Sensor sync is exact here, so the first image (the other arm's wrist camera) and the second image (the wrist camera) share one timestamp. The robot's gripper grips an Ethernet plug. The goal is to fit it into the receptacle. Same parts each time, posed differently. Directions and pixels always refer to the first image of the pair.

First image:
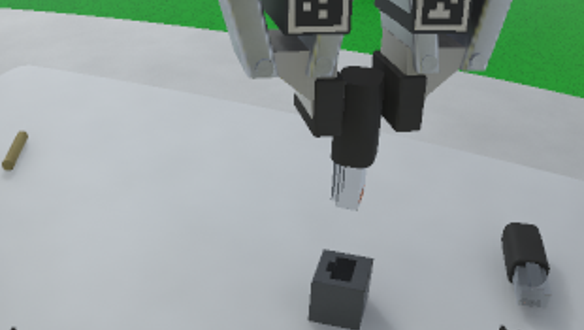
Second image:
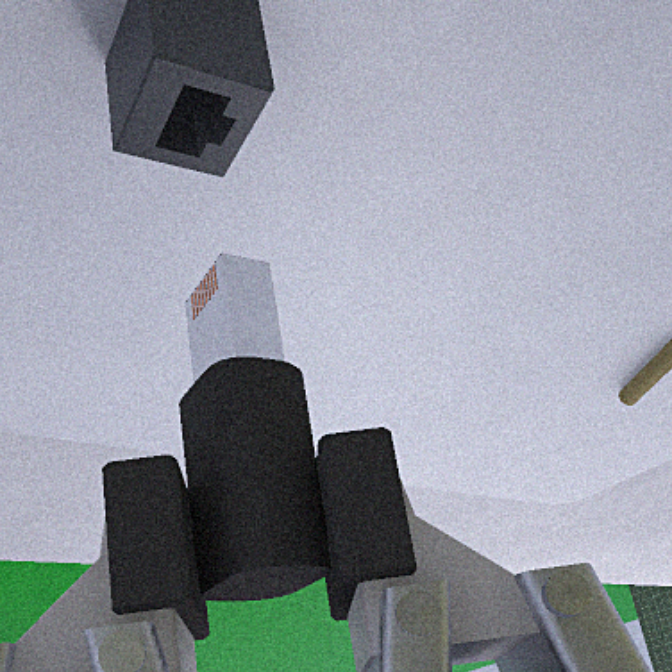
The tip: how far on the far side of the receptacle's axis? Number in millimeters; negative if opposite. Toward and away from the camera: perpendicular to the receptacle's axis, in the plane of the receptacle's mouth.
-3
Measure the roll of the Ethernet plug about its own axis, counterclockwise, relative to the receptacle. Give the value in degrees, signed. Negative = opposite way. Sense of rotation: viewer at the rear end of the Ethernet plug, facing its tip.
-1
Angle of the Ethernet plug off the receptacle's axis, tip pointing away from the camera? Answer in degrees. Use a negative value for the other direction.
-2
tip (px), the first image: (350, 199)
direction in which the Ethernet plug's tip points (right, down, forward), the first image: [0.00, 0.85, 0.53]

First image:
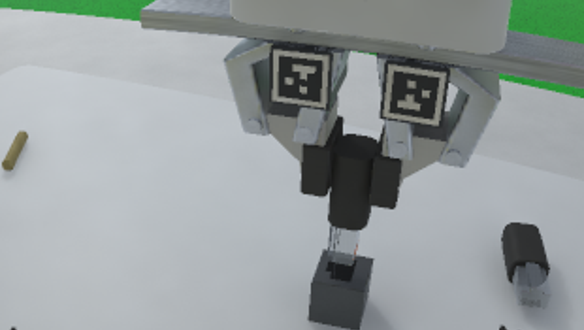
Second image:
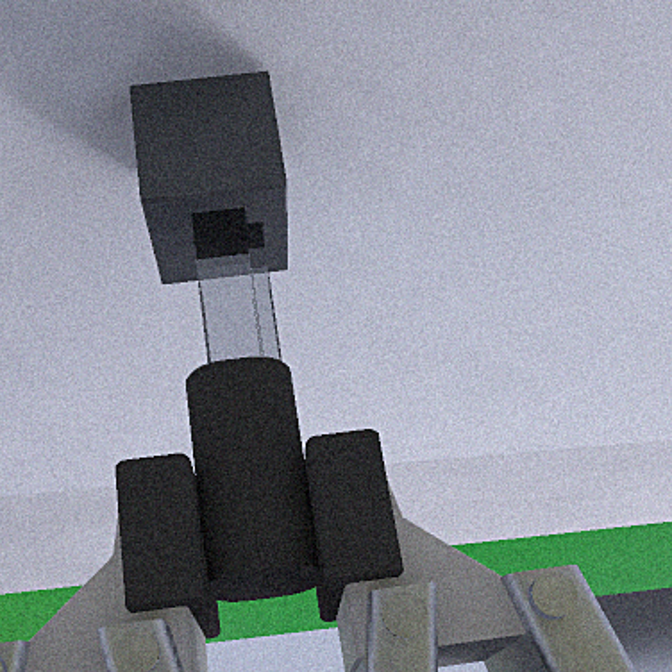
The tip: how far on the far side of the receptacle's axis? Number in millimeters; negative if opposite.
0
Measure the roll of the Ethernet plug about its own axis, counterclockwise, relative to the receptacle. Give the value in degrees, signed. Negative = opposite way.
0
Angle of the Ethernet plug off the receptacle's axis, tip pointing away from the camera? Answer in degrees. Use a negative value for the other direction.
0
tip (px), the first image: (345, 254)
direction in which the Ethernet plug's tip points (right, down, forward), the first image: [0.01, 0.83, 0.56]

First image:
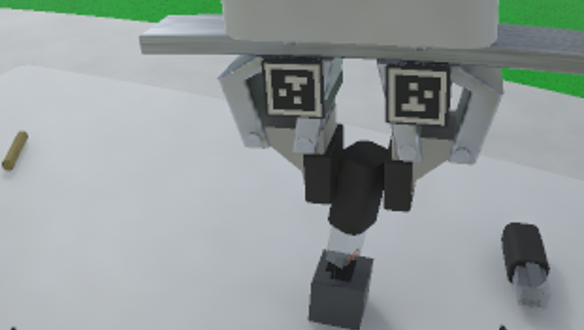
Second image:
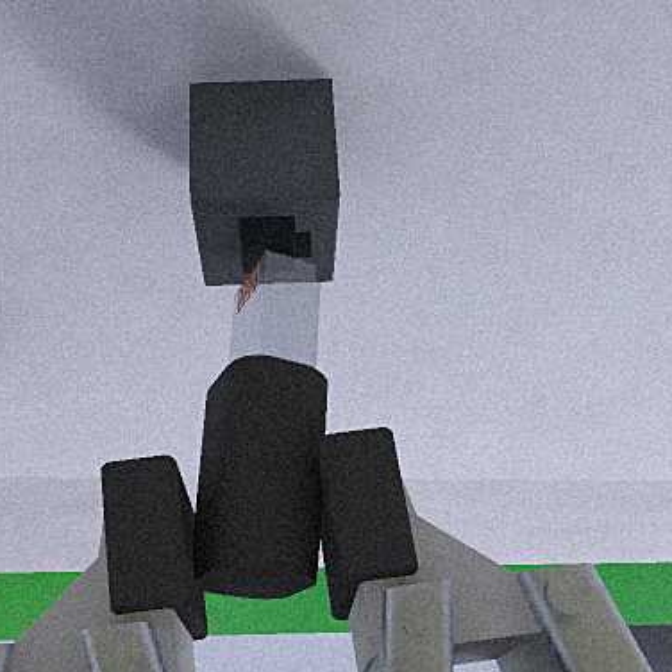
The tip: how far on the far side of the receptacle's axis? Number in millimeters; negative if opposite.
1
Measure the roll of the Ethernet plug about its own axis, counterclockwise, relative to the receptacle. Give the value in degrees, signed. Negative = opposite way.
-23
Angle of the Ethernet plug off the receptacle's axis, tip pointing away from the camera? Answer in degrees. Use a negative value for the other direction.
1
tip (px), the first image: (343, 256)
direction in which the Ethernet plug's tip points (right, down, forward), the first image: [-0.09, 0.81, 0.58]

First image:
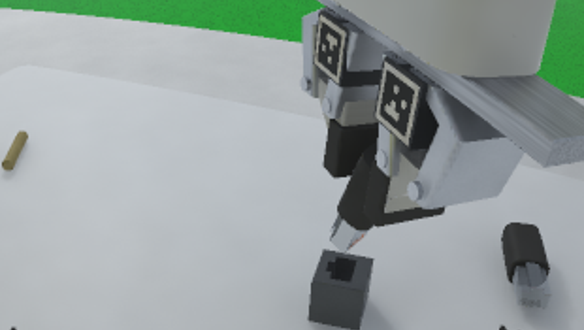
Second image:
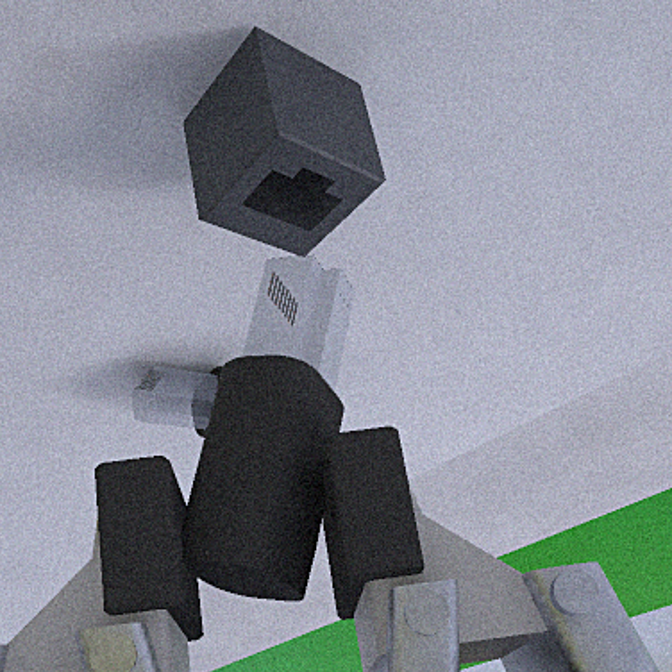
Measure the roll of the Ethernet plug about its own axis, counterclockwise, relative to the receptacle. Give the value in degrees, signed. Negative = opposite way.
-27
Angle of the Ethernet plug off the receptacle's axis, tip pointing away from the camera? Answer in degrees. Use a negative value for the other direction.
17
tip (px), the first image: (347, 238)
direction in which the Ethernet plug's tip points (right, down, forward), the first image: [-0.17, 0.59, 0.79]
